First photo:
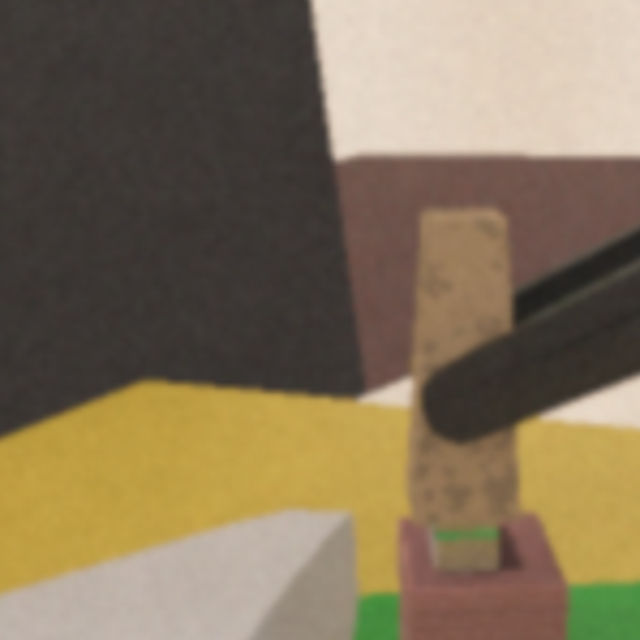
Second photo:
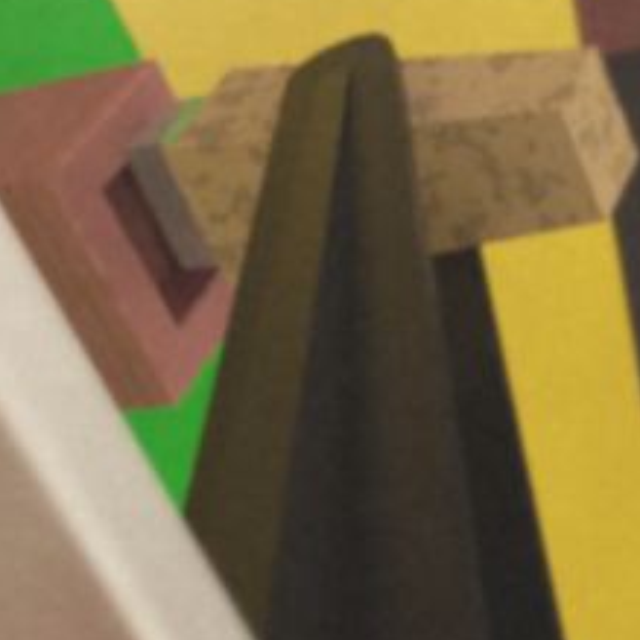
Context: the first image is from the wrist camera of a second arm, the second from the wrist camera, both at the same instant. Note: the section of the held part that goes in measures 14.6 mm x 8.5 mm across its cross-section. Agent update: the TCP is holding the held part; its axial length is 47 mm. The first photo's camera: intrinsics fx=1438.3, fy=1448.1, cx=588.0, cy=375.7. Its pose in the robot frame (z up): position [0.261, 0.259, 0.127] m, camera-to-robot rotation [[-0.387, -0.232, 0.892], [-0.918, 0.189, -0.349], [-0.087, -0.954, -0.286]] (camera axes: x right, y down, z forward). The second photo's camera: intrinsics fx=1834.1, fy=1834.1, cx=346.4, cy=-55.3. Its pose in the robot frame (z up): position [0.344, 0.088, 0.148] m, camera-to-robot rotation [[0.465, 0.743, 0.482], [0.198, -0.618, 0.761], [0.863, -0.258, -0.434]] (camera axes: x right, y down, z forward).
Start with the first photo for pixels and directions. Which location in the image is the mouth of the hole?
[478, 548]
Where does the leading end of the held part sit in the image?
[461, 554]
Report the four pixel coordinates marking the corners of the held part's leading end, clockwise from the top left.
[428, 539], [484, 536], [496, 570], [436, 573]
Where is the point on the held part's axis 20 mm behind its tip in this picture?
[462, 415]
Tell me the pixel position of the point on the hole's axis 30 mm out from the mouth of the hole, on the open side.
[481, 342]
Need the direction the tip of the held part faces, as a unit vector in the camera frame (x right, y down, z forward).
[-0.03, 0.97, 0.22]
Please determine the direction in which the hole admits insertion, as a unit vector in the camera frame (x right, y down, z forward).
[-0.03, 0.96, 0.27]
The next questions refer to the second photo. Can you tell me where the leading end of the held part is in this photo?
[171, 185]
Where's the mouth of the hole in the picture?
[168, 227]
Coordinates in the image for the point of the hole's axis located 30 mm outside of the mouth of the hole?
[422, 187]
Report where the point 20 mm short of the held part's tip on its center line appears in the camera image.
[338, 165]
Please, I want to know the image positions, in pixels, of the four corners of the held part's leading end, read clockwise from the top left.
[162, 105], [217, 217], [180, 265], [123, 150]
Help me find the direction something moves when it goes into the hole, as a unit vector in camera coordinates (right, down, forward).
[-0.82, 0.20, 0.53]
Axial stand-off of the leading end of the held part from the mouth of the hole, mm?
0.5 mm
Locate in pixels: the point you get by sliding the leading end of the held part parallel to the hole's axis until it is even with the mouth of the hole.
[167, 185]
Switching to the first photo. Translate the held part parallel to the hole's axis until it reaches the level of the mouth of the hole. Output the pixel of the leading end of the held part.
[461, 557]
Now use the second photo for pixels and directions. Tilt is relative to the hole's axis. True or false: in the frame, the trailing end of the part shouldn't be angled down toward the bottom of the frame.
True
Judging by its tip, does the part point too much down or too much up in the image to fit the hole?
up
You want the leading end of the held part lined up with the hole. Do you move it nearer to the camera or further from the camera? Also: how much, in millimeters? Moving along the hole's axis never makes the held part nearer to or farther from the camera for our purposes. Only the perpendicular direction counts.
0.9 mm nearer
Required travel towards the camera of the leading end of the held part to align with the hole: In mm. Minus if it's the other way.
0.9
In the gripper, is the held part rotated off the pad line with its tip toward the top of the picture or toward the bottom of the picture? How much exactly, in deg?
3 deg up
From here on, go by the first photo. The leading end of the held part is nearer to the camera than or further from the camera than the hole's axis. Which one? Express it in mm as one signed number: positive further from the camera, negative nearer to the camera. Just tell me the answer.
-3.4
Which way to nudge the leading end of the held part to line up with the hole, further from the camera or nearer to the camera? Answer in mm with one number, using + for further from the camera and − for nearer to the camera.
3.4
